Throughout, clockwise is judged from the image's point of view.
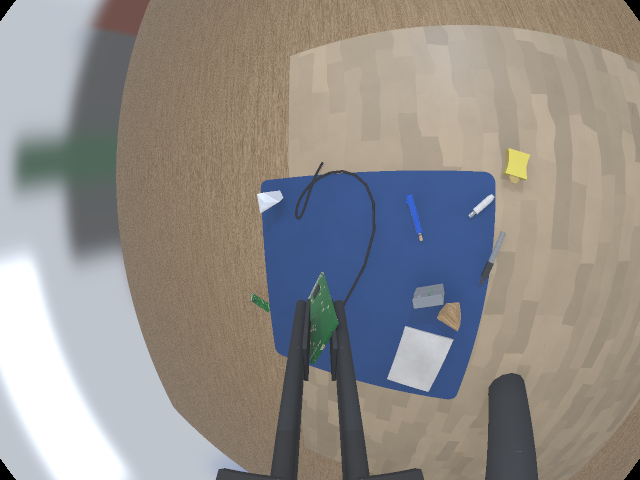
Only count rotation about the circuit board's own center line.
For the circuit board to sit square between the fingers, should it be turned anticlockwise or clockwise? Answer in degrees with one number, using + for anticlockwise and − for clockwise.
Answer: 25
